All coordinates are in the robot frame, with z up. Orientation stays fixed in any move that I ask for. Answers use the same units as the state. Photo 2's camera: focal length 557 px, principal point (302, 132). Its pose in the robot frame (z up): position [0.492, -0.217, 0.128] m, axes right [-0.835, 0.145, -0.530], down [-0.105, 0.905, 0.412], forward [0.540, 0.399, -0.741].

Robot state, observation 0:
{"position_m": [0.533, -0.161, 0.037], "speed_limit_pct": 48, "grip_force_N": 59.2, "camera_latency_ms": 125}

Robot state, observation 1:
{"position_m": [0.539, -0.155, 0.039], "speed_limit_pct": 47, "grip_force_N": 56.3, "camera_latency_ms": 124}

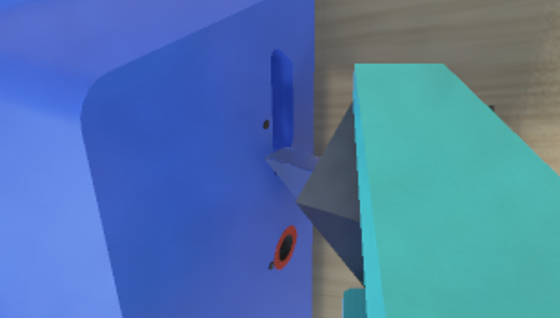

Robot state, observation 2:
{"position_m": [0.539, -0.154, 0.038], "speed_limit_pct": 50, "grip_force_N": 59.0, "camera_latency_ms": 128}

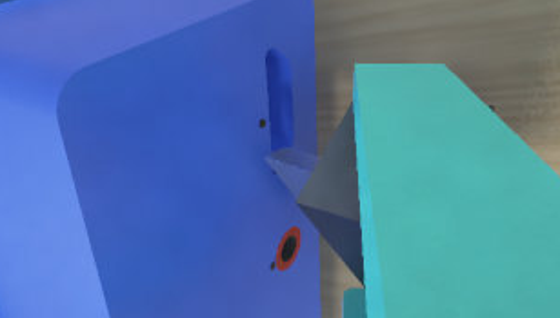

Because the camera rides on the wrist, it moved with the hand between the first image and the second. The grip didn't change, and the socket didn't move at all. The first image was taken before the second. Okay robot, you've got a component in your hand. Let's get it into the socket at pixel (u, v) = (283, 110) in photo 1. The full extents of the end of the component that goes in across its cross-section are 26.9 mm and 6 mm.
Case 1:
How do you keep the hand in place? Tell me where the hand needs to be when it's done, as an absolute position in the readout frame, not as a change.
[0.539, -0.154, 0.038]
